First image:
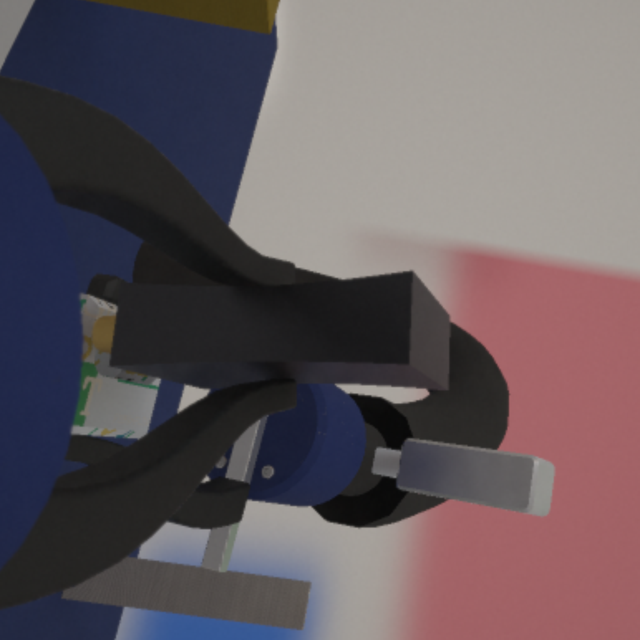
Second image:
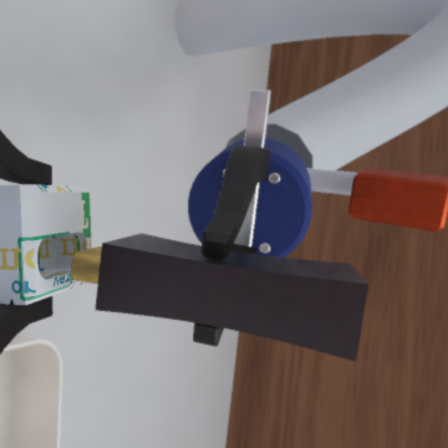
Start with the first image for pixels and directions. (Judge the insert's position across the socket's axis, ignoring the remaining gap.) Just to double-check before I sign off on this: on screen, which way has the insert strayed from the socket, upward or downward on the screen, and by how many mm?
Upward, 4 mm
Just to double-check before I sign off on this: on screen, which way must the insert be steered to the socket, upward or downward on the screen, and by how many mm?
Downward, 4 mm
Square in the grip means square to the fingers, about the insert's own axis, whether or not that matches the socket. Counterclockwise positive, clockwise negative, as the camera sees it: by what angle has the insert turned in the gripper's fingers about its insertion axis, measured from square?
-12°
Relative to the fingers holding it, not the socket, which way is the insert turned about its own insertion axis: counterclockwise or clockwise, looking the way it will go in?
Clockwise
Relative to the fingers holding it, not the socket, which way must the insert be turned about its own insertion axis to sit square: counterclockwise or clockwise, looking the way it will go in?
Counterclockwise
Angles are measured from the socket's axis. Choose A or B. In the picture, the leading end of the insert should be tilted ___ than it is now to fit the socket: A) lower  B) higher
B
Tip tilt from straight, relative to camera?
4° away from the camera.
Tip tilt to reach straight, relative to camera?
4° toward the camera.
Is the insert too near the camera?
Yes
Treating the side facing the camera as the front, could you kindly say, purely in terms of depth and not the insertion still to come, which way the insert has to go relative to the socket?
Toward the back
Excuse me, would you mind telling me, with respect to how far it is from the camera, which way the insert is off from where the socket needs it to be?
Too near the camera
